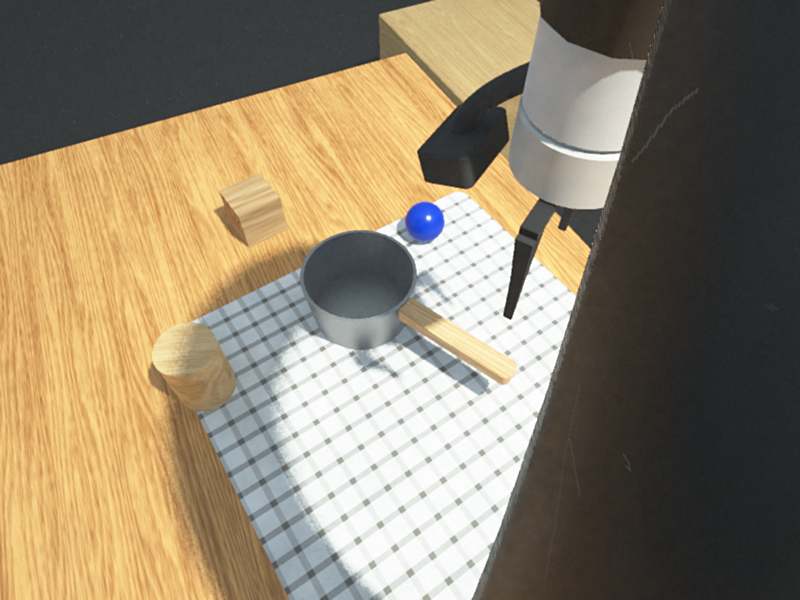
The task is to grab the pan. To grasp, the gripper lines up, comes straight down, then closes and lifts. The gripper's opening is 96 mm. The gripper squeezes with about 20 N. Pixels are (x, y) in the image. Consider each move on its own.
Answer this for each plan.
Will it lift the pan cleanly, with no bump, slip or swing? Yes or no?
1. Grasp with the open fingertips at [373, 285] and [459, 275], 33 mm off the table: Yes
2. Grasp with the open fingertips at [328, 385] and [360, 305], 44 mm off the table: Yes
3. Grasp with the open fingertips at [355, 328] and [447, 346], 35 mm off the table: No
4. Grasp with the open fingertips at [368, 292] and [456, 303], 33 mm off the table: Yes
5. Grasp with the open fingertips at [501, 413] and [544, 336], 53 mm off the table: No
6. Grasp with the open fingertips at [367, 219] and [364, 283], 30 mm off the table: Yes
